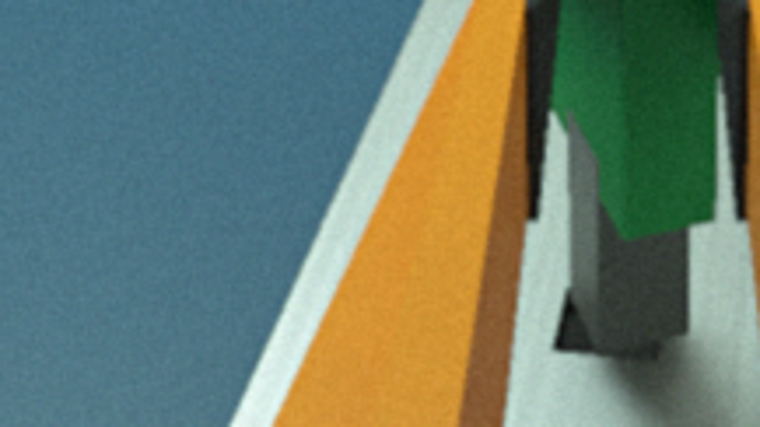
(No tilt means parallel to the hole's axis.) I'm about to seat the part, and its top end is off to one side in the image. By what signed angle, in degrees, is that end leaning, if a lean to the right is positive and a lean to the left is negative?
-2°
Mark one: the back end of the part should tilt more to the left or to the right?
right
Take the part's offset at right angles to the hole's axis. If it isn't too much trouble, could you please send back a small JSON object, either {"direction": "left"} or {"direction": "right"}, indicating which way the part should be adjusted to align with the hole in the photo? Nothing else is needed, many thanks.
{"direction": "left"}
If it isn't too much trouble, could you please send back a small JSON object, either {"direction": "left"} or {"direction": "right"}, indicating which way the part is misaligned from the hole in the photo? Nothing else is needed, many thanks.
{"direction": "right"}
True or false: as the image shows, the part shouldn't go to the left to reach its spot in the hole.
False
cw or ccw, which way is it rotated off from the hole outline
ccw
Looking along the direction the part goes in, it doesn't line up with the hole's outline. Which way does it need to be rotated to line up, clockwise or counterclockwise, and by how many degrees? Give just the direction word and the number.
clockwise 25
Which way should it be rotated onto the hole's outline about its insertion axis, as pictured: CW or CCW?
CW
